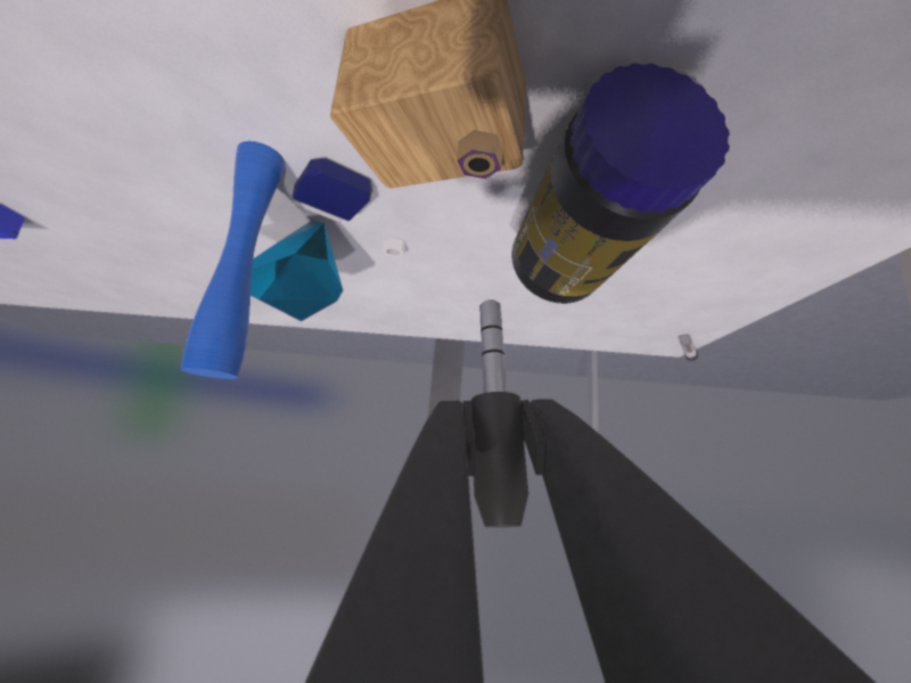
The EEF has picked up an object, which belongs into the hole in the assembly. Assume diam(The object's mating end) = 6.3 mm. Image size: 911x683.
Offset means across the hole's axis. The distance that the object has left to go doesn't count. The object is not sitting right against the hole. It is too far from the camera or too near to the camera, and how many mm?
Too far from the camera, by 4.2 mm.

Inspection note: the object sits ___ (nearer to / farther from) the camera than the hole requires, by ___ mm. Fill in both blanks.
Farther from, 4.2 mm

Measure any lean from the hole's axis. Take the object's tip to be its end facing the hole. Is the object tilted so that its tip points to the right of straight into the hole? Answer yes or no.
no

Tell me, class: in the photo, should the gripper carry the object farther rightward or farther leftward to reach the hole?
It should carry it farther leftward.

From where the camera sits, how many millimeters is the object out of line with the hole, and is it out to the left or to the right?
6.3 mm, to the right

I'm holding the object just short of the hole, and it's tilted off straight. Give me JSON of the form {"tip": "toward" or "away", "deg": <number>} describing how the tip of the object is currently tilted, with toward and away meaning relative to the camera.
{"tip": "away", "deg": 10}

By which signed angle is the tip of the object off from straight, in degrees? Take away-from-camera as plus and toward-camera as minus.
+10°

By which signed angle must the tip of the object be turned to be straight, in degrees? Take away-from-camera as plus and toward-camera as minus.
-10°
